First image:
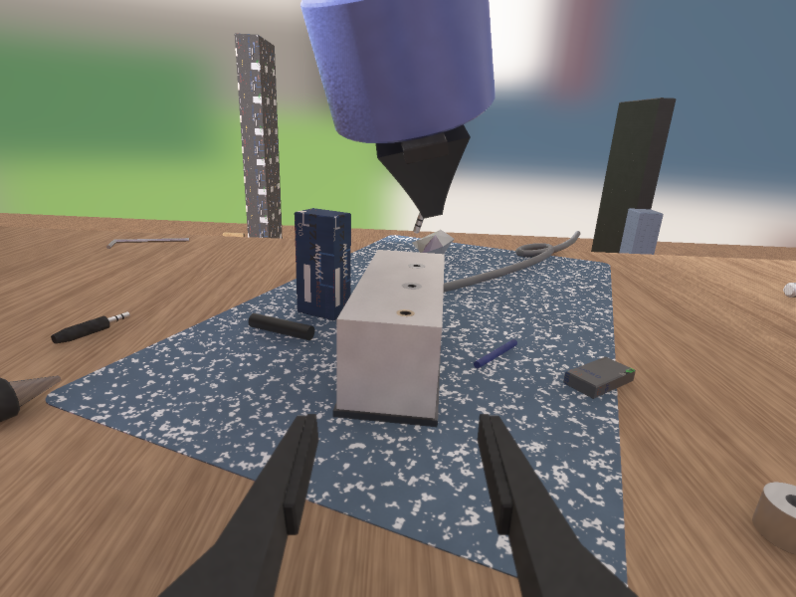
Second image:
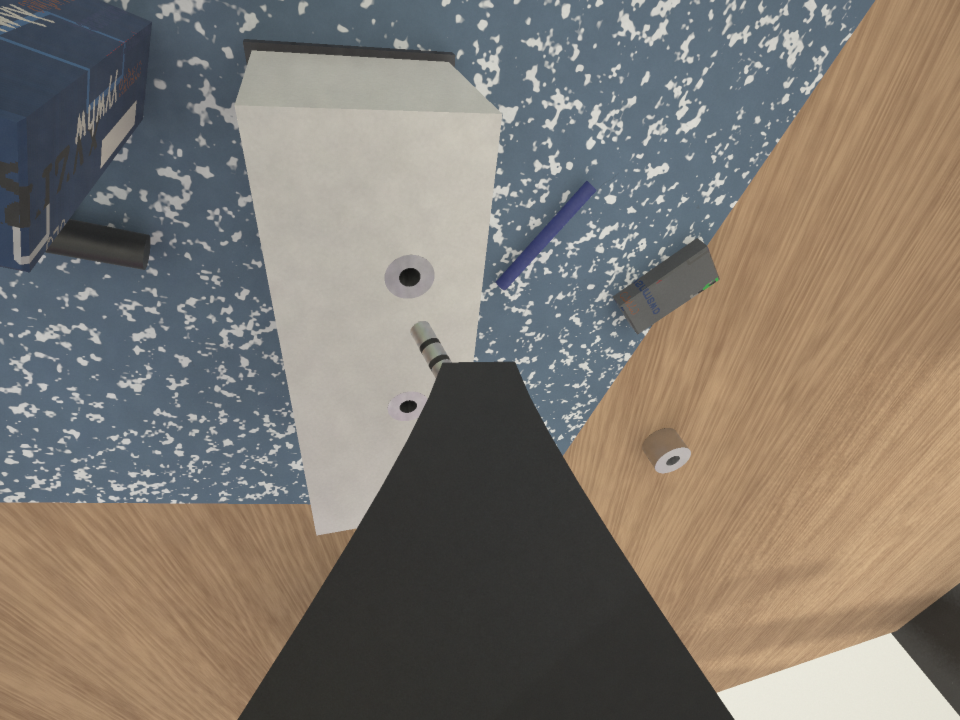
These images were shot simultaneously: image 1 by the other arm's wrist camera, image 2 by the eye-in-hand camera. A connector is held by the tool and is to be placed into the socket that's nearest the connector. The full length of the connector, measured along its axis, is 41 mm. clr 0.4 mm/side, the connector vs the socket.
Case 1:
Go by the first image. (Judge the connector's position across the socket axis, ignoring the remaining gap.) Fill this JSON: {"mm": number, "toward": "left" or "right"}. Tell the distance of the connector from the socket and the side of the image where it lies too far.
{"mm": 1.5, "toward": "left"}

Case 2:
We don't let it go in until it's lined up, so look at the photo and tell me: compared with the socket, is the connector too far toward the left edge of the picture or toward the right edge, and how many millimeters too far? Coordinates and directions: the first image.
Toward the left edge, 1.5 mm

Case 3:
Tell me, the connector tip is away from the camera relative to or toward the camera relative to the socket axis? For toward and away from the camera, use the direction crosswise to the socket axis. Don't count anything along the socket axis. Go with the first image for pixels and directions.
Away

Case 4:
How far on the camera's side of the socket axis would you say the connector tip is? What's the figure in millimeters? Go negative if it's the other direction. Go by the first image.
-1.8

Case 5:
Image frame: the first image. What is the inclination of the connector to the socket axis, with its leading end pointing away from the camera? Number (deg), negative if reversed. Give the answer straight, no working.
16.4

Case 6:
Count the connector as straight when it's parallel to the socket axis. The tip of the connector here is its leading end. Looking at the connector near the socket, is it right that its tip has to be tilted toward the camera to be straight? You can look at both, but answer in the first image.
Yes
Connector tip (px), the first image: (415, 232)
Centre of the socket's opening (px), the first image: (416, 265)
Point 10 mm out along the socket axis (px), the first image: (417, 248)
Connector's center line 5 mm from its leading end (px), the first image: (418, 224)
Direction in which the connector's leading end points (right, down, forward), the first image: [-0.28, 0.76, 0.58]
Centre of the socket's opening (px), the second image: (409, 277)
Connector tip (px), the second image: (418, 326)
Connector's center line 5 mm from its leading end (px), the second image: (431, 348)
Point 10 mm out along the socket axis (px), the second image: (418, 305)
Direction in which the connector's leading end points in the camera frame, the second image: [-0.47, -0.76, 0.44]
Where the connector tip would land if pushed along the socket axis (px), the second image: (401, 270)
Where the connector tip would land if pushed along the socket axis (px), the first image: (413, 264)
